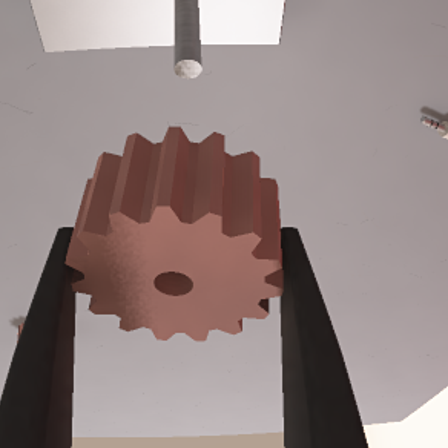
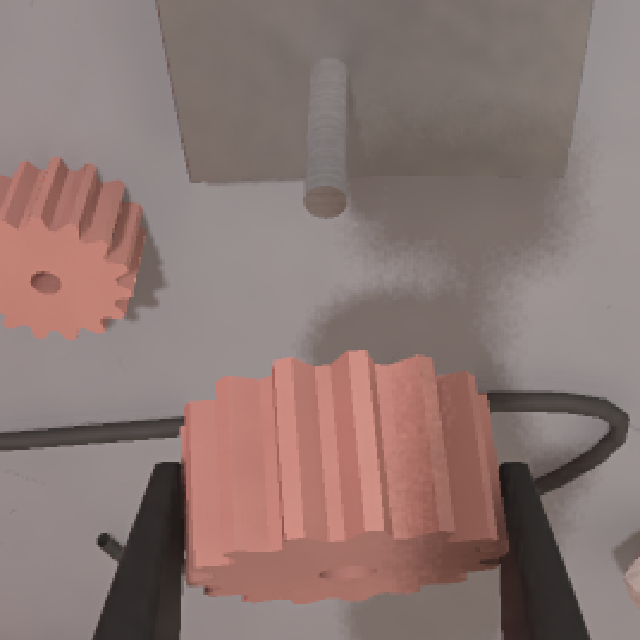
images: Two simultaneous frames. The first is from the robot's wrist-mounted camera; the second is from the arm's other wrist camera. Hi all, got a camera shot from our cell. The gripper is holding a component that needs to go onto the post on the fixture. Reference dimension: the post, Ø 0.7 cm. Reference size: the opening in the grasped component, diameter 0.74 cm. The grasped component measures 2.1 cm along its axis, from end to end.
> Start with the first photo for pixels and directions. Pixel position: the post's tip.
(188, 69)
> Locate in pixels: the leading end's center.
(182, 203)
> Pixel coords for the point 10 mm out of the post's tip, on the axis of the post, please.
(188, 98)
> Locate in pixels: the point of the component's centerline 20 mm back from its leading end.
(173, 280)
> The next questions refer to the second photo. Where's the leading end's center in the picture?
(334, 418)
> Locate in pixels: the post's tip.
(325, 202)
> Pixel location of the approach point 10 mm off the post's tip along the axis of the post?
(324, 244)
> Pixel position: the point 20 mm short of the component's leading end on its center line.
(347, 565)
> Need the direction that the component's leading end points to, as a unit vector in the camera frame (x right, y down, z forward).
[-0.08, -0.95, 0.31]
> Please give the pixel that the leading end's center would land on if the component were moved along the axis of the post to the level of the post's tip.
(337, 214)
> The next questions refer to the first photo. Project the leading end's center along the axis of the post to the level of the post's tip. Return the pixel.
(180, 62)
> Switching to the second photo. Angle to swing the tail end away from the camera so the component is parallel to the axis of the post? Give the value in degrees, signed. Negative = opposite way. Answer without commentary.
-14
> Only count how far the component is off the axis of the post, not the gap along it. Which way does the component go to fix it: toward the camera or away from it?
Toward the camera, 2.5 mm.
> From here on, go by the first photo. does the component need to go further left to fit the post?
no
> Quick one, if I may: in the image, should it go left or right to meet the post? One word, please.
right
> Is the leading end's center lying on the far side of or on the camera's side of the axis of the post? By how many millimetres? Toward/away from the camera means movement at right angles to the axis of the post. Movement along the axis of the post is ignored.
camera's side, 2.6 mm
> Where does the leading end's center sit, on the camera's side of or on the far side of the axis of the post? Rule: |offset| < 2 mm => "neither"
camera's side
